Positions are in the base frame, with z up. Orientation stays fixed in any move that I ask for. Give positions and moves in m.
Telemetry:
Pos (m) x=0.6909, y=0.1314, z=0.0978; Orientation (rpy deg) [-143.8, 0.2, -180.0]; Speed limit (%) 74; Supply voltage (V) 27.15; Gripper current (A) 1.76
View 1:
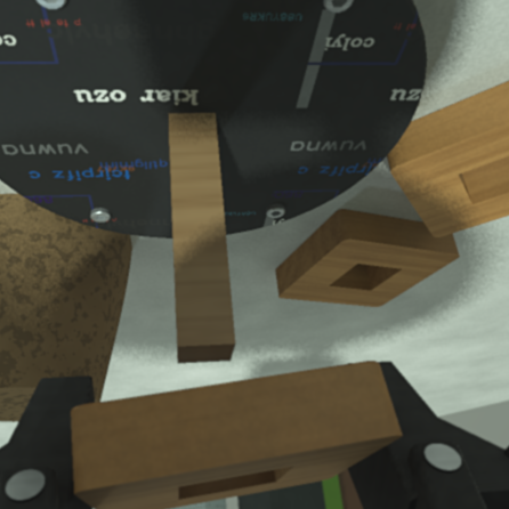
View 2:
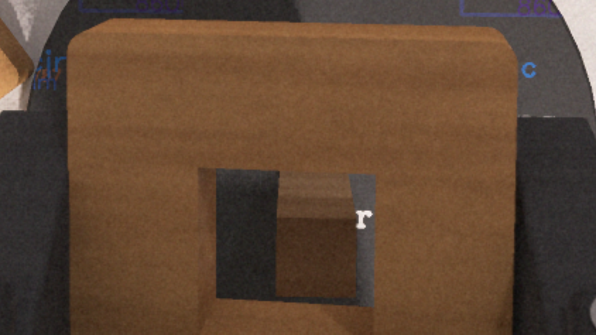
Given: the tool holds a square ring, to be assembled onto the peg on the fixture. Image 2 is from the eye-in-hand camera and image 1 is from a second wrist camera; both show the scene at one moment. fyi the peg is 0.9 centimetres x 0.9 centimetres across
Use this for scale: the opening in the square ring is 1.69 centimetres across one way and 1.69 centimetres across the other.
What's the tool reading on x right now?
0.6909
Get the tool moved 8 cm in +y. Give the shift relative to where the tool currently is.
x=0.0000, y=0.0800, z=0.0000
